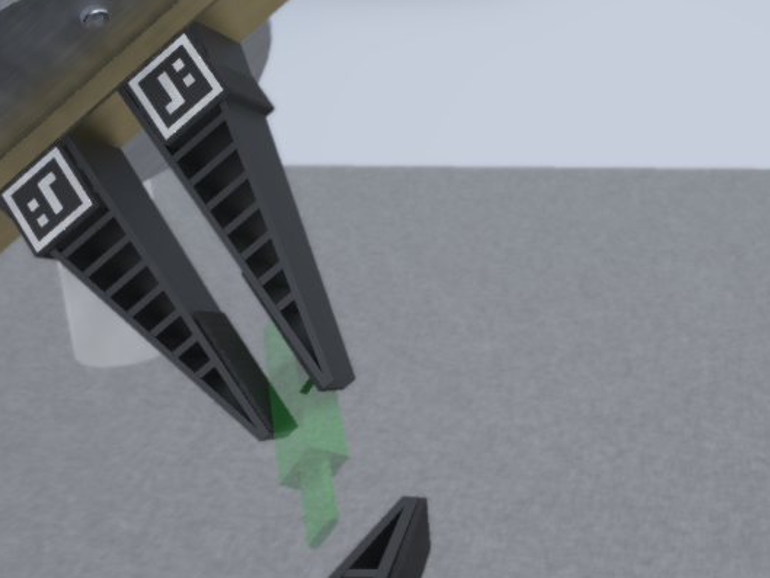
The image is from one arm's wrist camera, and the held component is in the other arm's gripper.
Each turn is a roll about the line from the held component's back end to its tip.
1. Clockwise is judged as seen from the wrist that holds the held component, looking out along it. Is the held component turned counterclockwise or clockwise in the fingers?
clockwise
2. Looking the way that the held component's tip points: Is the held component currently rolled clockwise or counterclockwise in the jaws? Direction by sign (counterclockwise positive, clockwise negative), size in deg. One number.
-16
